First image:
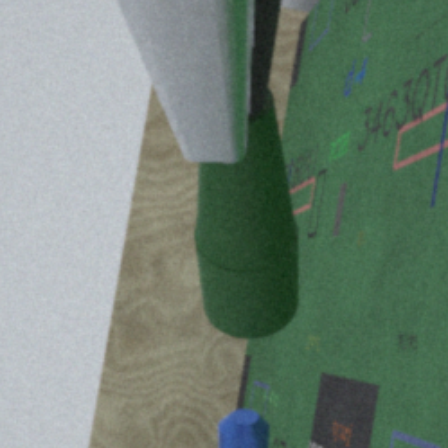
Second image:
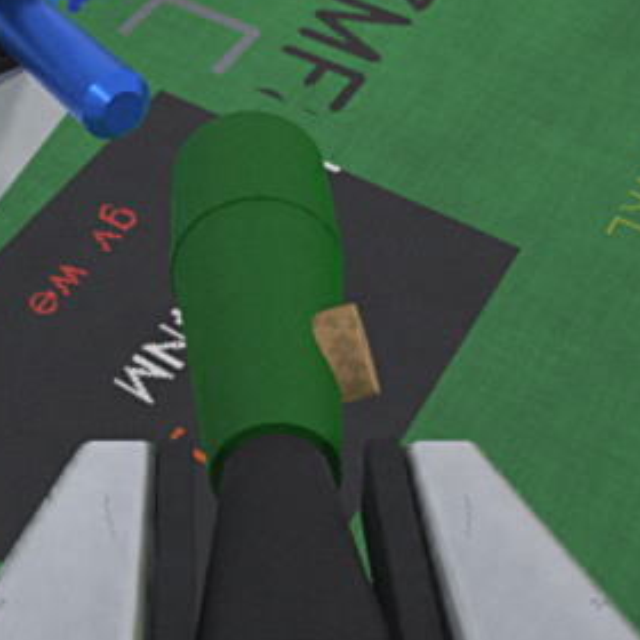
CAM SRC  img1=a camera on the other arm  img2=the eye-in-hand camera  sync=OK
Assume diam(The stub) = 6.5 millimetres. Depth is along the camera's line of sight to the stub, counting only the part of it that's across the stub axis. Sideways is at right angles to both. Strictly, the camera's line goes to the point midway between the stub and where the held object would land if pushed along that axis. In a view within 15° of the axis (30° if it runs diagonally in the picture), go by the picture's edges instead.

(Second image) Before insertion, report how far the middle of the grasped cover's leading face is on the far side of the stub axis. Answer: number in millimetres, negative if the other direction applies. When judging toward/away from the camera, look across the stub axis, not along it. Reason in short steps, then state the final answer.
The second image: leading end at (249, 177), stub at (123, 111)
The first image: leading end at (250, 302), stub at (243, 416)
Let g be the gap along the axis, d the offset away from the second image's camera, and s the offset downward in the second image
s ≈ -2.6 mm
In the second image it looks 10.5 mm out along the axis: 0.6 g + 0.8 d + 0.02 s = 10.5
In the first image it looks 14.0 mm out along the axis: 0.87 g + 0.29 d - 0.4 s = 14.0
Solving: g = 14.0 mm, d = 2.7 mm
Answer: 2.7
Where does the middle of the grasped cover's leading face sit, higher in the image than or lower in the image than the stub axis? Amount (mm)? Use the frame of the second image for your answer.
Higher, 2.6 mm
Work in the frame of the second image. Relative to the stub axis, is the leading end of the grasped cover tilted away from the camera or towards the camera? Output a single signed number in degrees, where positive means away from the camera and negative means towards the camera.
20
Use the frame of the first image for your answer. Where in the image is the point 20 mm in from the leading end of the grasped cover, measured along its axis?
(242, 185)
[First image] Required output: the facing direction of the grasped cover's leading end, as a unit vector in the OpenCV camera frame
[0.08, 0.63, 0.77]
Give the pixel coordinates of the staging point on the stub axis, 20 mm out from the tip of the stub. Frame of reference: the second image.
(248, 223)
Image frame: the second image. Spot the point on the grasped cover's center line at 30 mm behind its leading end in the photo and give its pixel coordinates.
(274, 456)
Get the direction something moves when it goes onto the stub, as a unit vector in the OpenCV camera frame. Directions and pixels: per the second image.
[-0.49, -0.34, 0.80]
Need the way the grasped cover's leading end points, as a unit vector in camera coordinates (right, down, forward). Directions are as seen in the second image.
[0.00, -0.39, 0.92]
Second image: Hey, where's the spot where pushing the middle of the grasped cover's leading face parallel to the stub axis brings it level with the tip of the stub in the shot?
(163, 104)
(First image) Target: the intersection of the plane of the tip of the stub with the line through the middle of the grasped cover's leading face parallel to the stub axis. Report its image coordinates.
(249, 402)
